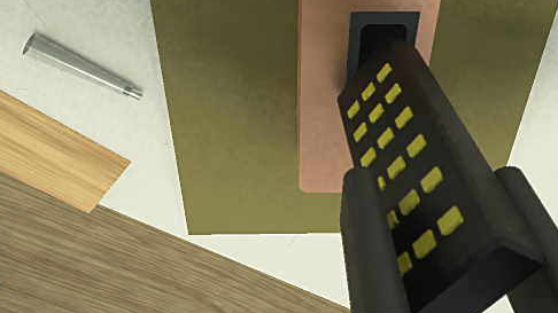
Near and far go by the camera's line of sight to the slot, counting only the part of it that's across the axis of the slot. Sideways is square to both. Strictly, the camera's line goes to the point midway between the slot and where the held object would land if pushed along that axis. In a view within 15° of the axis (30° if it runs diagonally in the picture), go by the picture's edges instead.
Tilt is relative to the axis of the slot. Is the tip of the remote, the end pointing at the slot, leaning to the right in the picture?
No

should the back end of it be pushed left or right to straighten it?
left

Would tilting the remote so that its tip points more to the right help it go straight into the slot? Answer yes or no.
yes

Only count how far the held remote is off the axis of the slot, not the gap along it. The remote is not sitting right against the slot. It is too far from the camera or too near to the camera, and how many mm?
Too far from the camera, by 2 mm.

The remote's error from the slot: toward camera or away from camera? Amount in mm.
Away from camera, 2 mm.

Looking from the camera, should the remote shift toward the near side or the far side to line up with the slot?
Near side

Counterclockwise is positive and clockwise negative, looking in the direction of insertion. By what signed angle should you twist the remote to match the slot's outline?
+32°

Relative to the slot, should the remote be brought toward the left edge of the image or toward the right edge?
It should be brought toward the right edge.

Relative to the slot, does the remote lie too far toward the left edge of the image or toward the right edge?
It lies too far toward the left edge.

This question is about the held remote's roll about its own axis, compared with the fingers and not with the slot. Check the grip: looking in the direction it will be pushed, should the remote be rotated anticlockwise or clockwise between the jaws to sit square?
It should be rotated anticlockwise between the jaws.

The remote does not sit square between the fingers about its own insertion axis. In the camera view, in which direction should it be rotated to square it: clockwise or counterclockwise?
Counterclockwise
